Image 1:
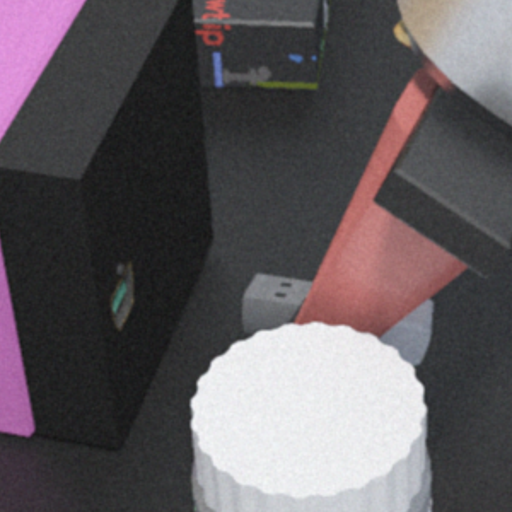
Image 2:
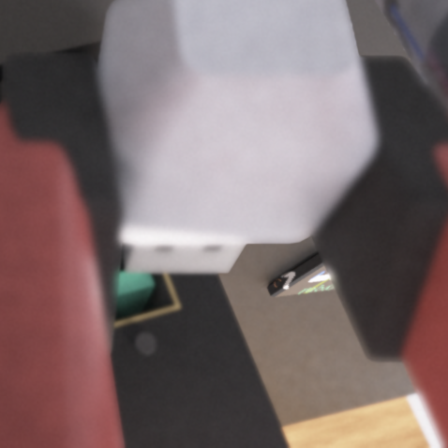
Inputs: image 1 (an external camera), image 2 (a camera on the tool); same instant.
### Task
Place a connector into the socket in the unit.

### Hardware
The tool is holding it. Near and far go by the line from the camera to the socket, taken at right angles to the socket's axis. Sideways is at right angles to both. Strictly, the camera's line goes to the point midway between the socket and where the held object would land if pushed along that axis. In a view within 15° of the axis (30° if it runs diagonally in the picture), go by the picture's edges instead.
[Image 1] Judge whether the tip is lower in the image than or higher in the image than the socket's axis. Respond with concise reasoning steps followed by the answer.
Tip at (248, 304), socket at (123, 299)
Gap along the axis ≈ 21.7 mm
Pushed straight in, it lands at (121, 283)
Its miss has a component of 15.4 px toward the top of the picture
Scale that way ≈ 6.11 px/mm
Offset = 15.4 / 6.11 = 2.5 mm
Answer: Higher
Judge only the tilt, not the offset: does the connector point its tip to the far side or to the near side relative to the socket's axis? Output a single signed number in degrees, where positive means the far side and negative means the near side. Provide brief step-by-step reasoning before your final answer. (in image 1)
Tip at (248, 304)
20 mm back along its center line: (369, 323)
If it were straight, that would be at (368, 324)
The difference has a component of 0.2 px to the far side
At about 1.11 px/mm, that's 0.2 / 1.11 = 0.2 mm
Its rear end leans asin(0.2 / 20) = 1° that way, so its tip points to the near side
Answer: -1
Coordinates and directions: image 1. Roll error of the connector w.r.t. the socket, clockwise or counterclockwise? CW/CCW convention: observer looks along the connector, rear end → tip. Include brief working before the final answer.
Across its tip, its midline runs from (247, 324) to (249, 284)
Matched to the socket, that would run from (249, 320) to (247, 288)
So it's rolled about 16° clockwise
Answer: Clockwise
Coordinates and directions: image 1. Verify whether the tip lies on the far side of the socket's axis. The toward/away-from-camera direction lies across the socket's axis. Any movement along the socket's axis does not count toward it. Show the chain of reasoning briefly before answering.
Image 1: tip at (248, 304), socket at (123, 299)
Image 2: tip at (171, 229), socket at (122, 280)
Let g be the gap along the axis, d the offset away from image 1's camera, and s the offset downward in image 1
s ≈ -2.5 mm
In image 1 it looks 19.9 mm out along the axis: 0.95 g + 0.3 d = 19.9
In image 2 it looks 2.2 mm across the axis (right is positive): -0.99 d + 0.13 s = 2.2
Solving: g = 21.8 mm, d = -2.6 mm
Answer: No
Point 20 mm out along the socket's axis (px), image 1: (239, 318)
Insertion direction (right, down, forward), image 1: [-0.97, -0.15, 0.19]
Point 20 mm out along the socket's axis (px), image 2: (153, 198)
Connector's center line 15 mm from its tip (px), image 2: (208, 142)
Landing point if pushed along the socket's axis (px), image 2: (134, 313)
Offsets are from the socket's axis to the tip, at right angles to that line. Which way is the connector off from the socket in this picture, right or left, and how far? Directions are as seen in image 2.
Right, 2.3 mm
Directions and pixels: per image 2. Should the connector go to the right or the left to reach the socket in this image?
The left
